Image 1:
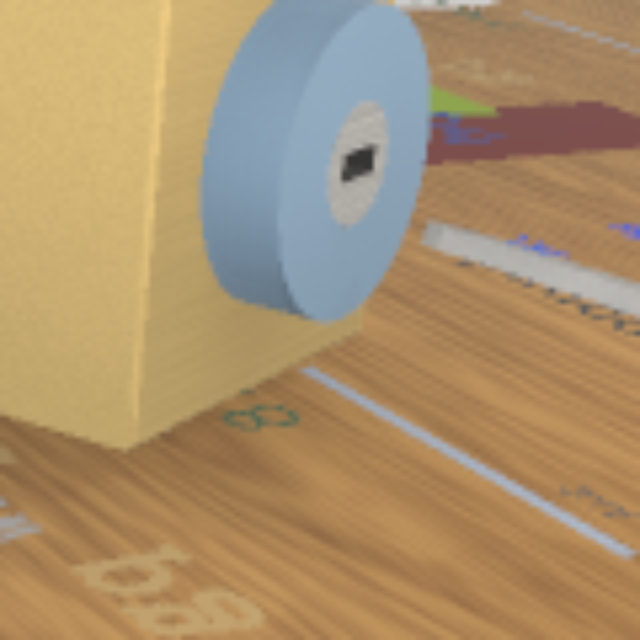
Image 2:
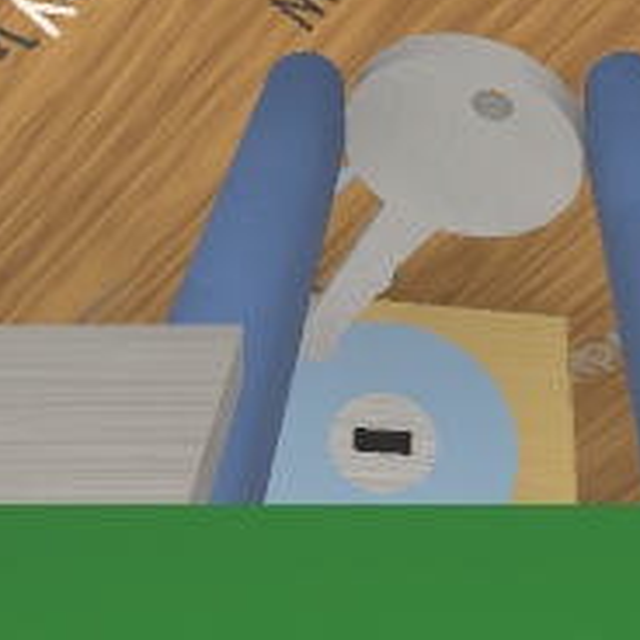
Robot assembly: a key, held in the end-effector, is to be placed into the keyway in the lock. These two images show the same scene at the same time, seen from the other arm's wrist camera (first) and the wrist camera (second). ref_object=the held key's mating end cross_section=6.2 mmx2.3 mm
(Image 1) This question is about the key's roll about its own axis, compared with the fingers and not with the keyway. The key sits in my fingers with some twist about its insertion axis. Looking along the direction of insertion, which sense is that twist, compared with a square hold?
Clockwise
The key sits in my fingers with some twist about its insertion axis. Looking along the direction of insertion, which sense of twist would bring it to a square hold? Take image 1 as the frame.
Counterclockwise
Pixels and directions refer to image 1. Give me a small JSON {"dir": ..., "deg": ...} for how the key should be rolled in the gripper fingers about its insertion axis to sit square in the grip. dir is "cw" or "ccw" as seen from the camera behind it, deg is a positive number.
{"dir": "ccw", "deg": 13}
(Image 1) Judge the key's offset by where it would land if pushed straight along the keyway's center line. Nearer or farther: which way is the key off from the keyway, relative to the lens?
Farther
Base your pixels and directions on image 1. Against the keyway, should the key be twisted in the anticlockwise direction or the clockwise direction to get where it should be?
anticlockwise
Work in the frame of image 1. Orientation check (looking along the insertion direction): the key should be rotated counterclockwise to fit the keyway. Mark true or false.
True
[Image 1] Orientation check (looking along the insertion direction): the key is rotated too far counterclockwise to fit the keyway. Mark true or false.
False
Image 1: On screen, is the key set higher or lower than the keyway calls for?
lower
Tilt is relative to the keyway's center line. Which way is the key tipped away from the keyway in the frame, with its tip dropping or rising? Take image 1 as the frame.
rising
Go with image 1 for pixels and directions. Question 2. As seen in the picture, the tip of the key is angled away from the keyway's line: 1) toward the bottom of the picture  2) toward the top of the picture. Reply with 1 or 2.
2
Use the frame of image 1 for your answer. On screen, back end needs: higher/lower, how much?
Higher, 4°
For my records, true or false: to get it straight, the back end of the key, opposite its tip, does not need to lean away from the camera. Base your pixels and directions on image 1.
False
